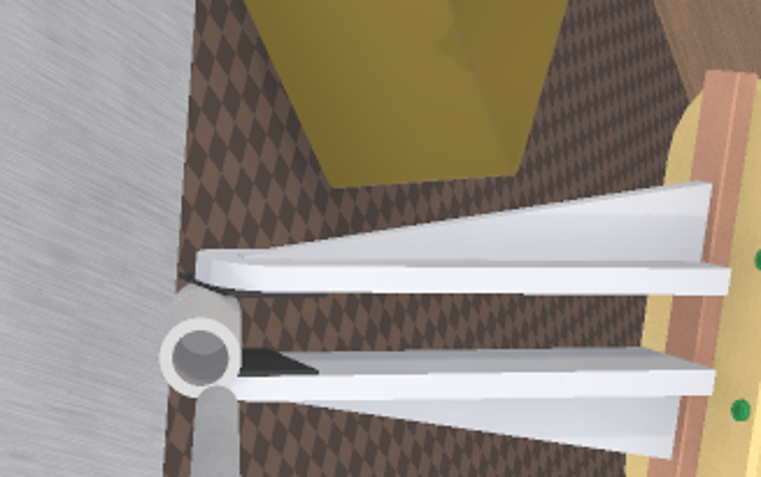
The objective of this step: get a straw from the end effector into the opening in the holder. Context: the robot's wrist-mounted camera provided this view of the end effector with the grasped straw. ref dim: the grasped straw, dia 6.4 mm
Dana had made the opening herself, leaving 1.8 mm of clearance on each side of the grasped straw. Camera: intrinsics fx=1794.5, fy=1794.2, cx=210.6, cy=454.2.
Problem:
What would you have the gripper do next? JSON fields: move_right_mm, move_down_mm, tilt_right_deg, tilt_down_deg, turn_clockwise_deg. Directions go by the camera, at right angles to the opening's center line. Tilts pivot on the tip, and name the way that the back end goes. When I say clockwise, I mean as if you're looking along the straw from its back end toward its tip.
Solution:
{"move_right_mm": -3.6, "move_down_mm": 2.0, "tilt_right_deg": 0, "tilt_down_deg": 0, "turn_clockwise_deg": 0}
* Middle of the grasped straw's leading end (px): (217, 406)
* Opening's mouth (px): (200, 358)
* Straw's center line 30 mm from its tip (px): (215, 454)
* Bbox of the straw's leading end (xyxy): [195, 385, 238, 426]
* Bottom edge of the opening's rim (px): (200, 386)
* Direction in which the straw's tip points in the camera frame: [0.01, -0.24, 0.97]
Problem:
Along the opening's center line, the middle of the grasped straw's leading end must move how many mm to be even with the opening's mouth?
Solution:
Unclear from nearly end-on: roughly 32 to 65 mm. A side view would help.
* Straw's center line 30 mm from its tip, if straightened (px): (214, 454)
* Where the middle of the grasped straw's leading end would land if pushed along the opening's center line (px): (220, 347)
